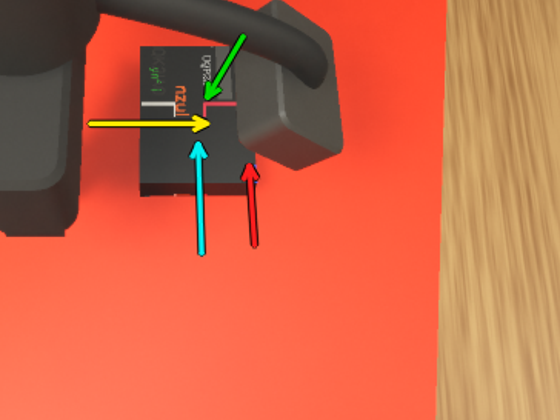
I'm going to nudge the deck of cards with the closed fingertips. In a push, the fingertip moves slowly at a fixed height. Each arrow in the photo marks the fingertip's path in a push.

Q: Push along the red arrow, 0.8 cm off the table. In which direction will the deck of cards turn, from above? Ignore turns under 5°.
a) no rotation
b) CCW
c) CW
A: b
